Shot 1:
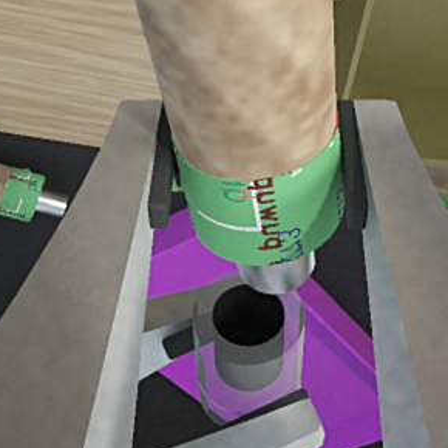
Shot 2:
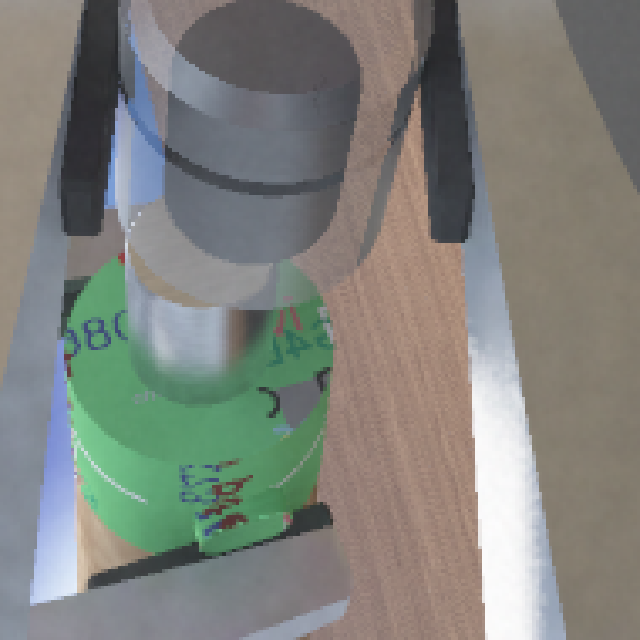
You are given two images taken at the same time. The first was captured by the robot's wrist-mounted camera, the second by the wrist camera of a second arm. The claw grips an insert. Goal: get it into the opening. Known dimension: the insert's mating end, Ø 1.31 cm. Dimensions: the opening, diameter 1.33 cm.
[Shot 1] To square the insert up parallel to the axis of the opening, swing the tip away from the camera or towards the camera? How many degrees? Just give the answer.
0°
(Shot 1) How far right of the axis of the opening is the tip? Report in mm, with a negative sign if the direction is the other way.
4.8
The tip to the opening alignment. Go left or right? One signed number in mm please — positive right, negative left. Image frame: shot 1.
-4.8
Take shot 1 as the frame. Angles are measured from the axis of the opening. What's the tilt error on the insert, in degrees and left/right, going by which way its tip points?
7° right
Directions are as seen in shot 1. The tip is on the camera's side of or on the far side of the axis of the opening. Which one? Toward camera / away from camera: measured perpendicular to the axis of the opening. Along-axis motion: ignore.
camera's side
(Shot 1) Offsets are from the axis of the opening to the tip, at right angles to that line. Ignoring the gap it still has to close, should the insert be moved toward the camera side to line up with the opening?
No
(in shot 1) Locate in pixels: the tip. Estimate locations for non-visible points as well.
(276, 263)
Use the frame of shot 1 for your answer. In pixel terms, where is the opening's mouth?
(248, 314)
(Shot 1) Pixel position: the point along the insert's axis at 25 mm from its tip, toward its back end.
(259, 155)
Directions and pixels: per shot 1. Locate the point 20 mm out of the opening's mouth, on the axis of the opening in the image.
(247, 241)
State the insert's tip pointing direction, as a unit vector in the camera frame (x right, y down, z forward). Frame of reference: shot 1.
[0.12, 0.80, 0.59]
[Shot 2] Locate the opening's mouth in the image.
(251, 186)
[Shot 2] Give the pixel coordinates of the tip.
(202, 244)
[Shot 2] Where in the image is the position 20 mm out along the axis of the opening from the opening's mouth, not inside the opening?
(233, 310)
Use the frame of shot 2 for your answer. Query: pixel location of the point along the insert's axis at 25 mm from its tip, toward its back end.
(199, 402)
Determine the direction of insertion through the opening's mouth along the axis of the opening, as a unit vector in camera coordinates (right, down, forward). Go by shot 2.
[0.11, -0.65, -0.75]
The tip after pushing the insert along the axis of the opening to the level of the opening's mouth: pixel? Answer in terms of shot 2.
(213, 138)
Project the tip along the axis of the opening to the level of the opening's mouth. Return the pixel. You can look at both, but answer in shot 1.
(275, 321)
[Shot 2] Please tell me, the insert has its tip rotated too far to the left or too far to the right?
Too far to the left.
